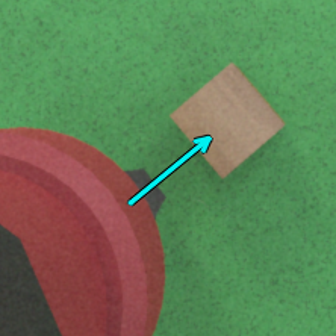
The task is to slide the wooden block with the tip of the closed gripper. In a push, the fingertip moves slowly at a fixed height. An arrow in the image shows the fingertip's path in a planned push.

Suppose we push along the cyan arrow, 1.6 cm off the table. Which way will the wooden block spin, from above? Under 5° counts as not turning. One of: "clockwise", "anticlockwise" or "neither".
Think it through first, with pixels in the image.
The push goes from (130, 202) to (208, 138).
In the image, it goes mostly right.
The center of mass is at (230, 119).
The push's line passes through the center of mass.
Pushing right, through the center of mass, slides it with almost no turn.
Answer: neither
